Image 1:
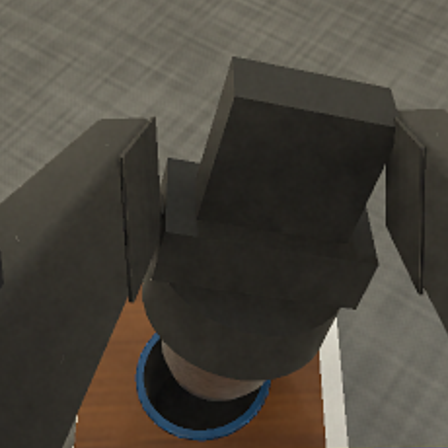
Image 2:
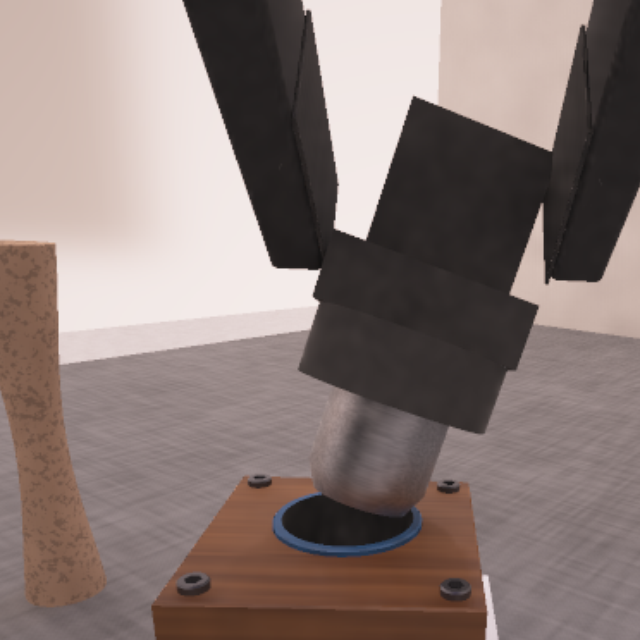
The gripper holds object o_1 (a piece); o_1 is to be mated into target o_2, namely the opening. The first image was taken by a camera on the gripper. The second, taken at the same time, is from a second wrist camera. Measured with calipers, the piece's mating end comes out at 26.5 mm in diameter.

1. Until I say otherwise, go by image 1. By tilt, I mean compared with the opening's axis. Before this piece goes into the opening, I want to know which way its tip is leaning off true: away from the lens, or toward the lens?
Toward the lens

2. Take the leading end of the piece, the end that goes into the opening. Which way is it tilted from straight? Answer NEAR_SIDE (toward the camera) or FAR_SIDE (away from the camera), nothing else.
NEAR_SIDE

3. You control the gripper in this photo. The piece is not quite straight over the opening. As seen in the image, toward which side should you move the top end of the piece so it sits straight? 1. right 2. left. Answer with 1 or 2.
2

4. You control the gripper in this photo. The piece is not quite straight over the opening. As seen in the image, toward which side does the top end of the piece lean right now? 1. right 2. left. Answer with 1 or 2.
1

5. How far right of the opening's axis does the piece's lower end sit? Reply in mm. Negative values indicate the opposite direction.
2

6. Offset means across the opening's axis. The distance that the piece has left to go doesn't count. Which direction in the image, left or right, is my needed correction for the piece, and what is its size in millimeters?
Left, 2 mm
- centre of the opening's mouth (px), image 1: (203, 372)
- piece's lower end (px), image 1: (212, 363)
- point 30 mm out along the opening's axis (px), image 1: (191, 312)
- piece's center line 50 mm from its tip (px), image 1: (270, 212)
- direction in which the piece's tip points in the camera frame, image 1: [-0.27, 0.74, 0.62]
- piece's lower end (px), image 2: (359, 499)
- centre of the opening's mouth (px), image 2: (348, 516)
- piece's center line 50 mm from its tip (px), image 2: (434, 278)
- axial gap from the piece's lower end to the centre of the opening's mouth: 4 mm
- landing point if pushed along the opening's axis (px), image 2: (359, 516)
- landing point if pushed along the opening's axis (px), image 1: (213, 371)

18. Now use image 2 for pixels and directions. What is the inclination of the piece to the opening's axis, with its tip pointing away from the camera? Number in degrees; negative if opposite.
-10.9

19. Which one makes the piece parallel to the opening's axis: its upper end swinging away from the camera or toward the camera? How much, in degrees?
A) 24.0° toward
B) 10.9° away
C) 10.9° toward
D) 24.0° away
C
